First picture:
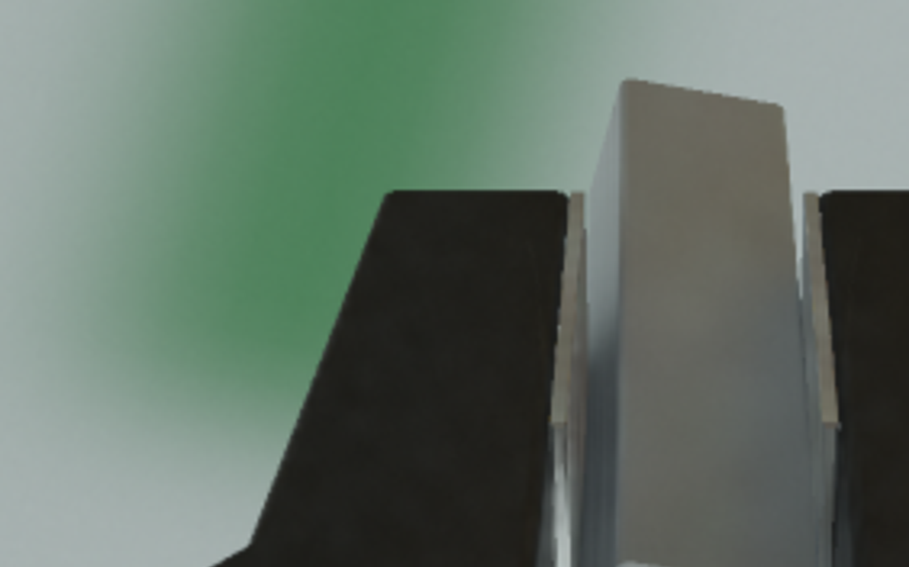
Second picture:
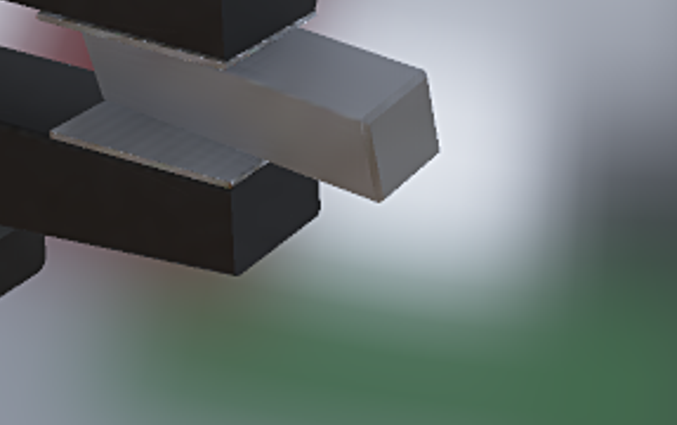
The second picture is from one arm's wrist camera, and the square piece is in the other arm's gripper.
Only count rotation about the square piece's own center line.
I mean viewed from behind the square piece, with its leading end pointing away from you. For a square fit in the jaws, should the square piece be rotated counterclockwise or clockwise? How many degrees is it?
13° counterclockwise

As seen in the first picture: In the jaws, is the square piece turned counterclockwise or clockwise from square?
clockwise

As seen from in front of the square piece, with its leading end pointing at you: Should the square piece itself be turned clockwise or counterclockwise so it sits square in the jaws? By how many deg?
13° clockwise
